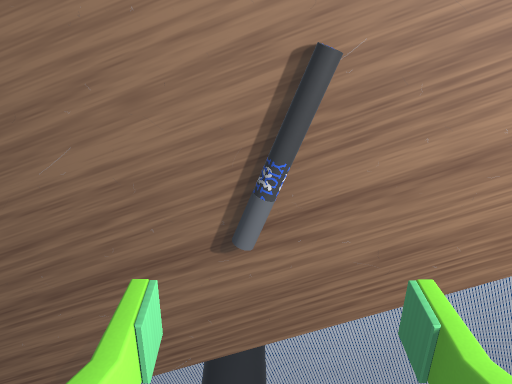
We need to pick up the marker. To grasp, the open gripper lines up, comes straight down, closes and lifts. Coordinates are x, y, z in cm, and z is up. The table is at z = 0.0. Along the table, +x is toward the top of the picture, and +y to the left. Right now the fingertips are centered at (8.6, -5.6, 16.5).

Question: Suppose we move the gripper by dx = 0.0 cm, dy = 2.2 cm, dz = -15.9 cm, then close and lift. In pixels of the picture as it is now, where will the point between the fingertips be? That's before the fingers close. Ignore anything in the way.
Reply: (229, 138)

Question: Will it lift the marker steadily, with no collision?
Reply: No
